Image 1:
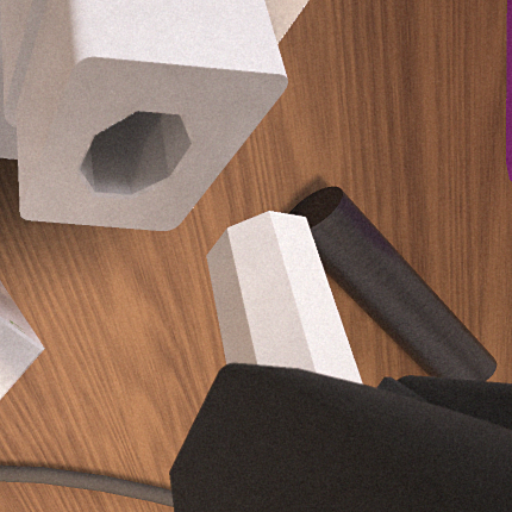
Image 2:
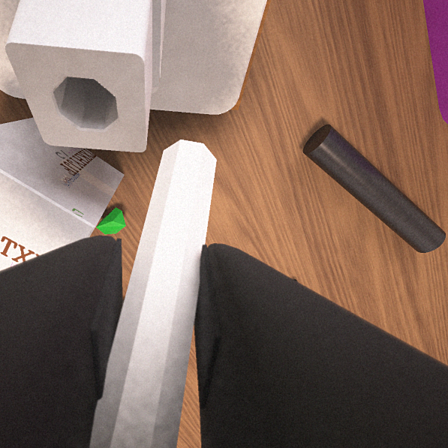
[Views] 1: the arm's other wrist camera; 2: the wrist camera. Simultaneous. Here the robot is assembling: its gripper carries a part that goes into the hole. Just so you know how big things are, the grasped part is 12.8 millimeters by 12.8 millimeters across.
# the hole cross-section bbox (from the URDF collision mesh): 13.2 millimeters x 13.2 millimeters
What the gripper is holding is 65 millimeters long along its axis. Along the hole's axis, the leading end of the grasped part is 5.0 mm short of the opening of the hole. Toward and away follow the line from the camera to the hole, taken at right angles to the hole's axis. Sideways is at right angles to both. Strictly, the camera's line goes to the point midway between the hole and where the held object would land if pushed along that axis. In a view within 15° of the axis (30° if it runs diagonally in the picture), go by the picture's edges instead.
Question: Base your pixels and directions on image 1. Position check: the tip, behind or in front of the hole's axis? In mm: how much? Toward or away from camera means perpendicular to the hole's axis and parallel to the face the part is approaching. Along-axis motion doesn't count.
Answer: Behind, 22 mm
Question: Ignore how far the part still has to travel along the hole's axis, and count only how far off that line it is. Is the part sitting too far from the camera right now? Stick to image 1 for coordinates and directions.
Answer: Yes
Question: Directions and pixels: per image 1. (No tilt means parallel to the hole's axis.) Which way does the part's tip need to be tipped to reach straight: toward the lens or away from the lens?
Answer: Toward the lens, by 12°.
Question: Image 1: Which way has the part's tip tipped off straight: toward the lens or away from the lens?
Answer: Away from the lens, by 12°.
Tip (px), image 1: (257, 249)
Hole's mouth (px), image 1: (134, 159)
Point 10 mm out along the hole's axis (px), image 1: (142, 216)
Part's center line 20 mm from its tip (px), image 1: (283, 349)
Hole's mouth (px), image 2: (86, 107)
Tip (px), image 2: (188, 163)
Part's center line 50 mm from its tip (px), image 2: (148, 364)
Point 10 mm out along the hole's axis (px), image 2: (80, 143)
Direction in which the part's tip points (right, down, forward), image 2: [0.16, -0.86, 0.49]
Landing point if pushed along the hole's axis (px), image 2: (189, 147)
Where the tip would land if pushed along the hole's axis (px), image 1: (251, 223)
